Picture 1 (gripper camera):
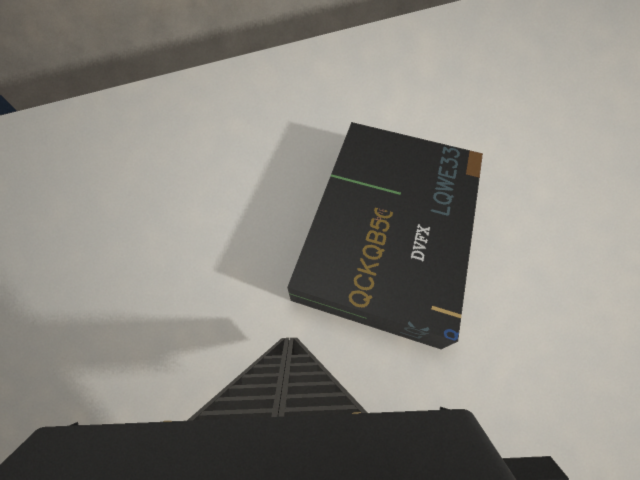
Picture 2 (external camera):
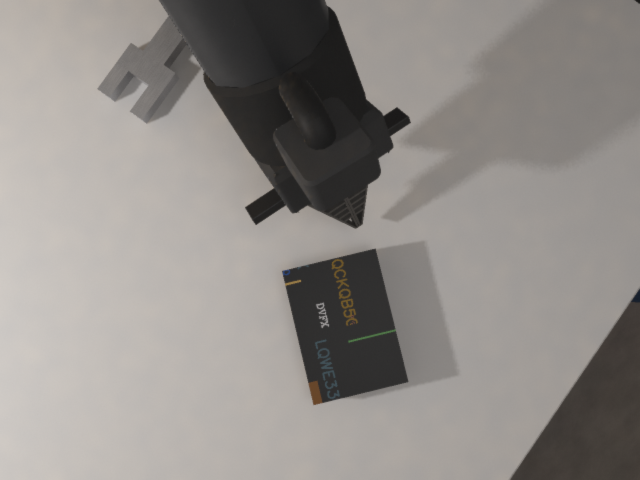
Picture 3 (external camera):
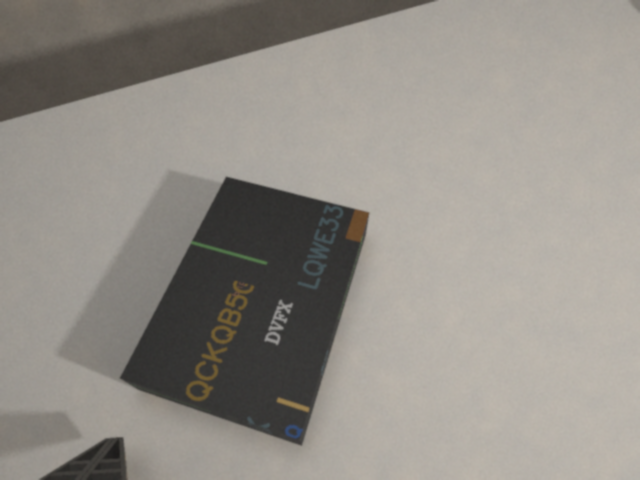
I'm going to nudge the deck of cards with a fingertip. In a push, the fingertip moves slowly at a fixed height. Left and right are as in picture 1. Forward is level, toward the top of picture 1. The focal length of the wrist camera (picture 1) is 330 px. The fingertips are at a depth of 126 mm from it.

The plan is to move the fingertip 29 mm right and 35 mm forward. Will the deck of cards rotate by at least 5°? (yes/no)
no
